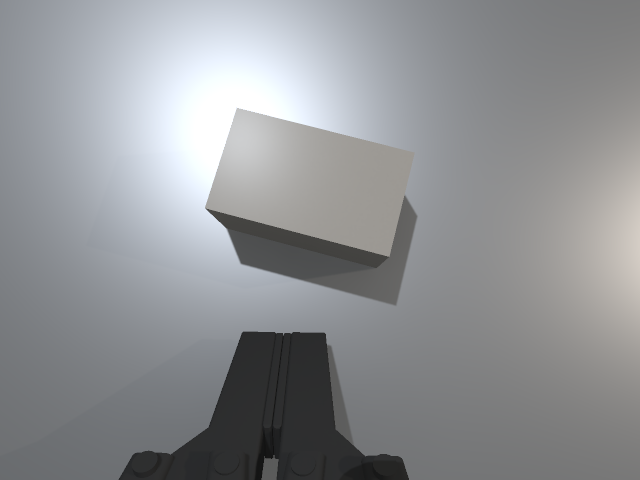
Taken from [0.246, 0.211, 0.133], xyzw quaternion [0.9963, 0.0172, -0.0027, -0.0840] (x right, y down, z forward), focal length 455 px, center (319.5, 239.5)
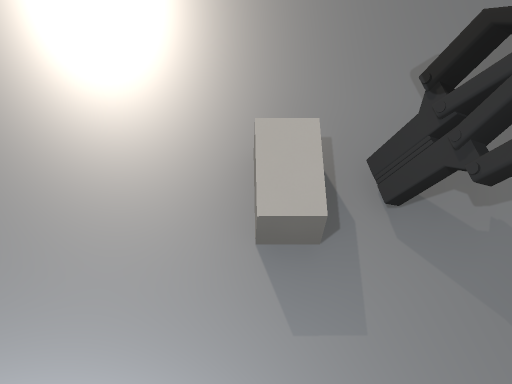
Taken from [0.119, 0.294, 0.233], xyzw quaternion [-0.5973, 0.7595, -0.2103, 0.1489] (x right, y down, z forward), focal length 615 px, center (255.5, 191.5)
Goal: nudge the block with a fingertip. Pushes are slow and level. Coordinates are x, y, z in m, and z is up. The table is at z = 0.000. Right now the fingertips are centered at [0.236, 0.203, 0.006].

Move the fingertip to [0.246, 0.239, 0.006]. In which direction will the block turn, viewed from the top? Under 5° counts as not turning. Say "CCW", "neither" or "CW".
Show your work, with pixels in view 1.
The push goes from [284, 347] to [323, 218].
In view 1, it goes mostly up.
The center of mass is at [311, 193]. Projected to the push's height, it's at [312, 200].
The push's line passes right of the center of mass.
Pushing up, right of the center of mass, turns it counterclockwise.
Answer: CCW

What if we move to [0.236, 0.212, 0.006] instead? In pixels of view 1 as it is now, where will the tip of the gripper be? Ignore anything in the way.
[285, 314]
